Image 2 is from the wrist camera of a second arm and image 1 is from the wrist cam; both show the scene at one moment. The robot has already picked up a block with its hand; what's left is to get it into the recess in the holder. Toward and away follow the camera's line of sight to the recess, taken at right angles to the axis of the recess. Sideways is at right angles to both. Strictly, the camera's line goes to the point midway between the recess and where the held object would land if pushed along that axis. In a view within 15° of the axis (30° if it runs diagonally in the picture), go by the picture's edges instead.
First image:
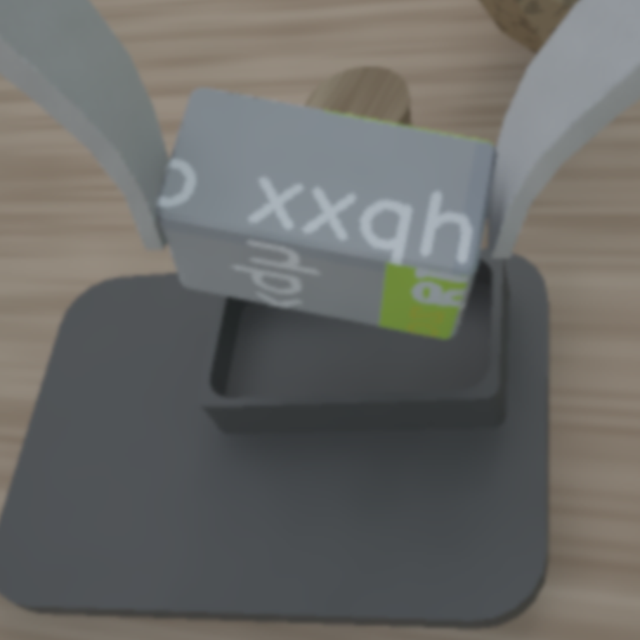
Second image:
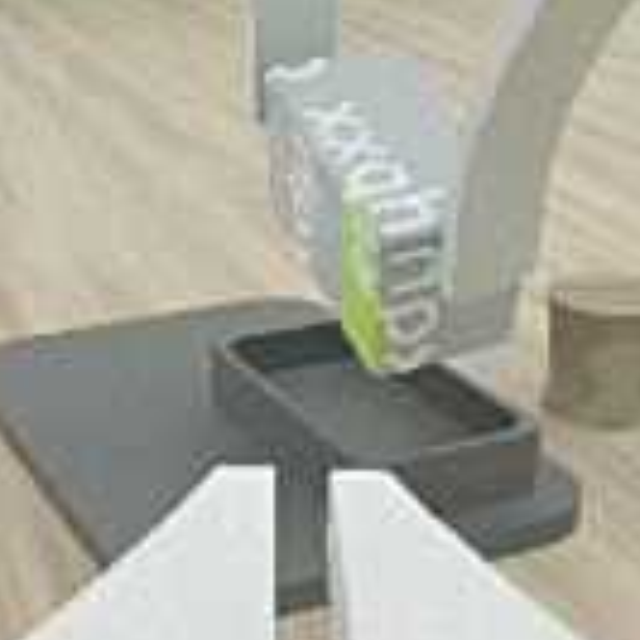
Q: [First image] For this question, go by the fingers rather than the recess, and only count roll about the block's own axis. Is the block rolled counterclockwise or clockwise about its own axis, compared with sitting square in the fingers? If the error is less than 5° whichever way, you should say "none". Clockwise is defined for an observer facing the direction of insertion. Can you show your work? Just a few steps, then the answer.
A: Across its leading end, its midline runs from (199, 228) to (461, 280)
Square in the fingers, that would run from (195, 251) to (463, 257)
So it's rolled about 11° clockwise
Final answer: Clockwise

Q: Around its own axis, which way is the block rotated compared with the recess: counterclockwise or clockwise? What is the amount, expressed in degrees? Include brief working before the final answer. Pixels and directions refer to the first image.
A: Across its leading end, its midline runs from (199, 228) to (461, 280)
Matched to the recess, that would run from (196, 242) to (463, 266)
So it's rolled about 7° clockwise
Final answer: Clockwise, 7°

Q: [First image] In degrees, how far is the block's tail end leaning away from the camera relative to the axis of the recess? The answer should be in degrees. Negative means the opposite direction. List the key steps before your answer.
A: Leading end at (329, 254)
20 mm back along its center line: (329, 193)
If it were straight, that would be at (295, 176)
The difference has a component of 25.0 px towards the camera
At about 4.58 px/mm, that's 25.0 / 4.58 = 5.5 mm
Its tail end leans asin(5.5 / 20) = 16° that way, so its leading end points away from the camera
Final answer: -16

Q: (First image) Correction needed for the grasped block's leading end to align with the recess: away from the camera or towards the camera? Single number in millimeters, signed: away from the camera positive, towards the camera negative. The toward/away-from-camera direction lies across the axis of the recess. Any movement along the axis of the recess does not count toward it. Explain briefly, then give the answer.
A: The first image: leading end at (329, 254), recess at (349, 326)
The second image: leading end at (384, 268), recess at (364, 380)
Let g be the gap along the axis, d the offset away from the first image's camera, and s the offset to the right in the first image
s ≈ 2.2 mm
In the first image it looks 12.9 mm out along the axis: 0.6 g + 0.8 d - 0.01 s = 12.9
In the second image it looks 17.8 mm out along the axis: 0.92 g + 0.32 d - 0.22 s = 17.8
Solving: g = 19.3 mm, d = 1.7 mm
Final answer: -1.7

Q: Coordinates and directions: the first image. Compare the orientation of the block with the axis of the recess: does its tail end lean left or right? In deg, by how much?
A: Right, 11°

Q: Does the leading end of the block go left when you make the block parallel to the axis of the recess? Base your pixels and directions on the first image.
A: No

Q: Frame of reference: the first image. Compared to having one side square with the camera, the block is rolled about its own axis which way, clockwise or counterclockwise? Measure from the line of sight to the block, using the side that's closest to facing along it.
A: Clockwise

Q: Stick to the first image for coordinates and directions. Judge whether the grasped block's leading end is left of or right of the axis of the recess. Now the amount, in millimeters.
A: Right, 2.2 mm

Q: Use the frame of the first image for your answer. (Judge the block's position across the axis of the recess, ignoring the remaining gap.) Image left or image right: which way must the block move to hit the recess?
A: Image left
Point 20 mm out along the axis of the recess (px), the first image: (320, 263)
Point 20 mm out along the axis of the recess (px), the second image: (368, 264)
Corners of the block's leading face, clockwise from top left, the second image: (271, 203), (392, 175), (512, 342), (376, 378)
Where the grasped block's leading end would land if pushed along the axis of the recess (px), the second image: (380, 380)
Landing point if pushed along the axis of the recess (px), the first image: (357, 316)
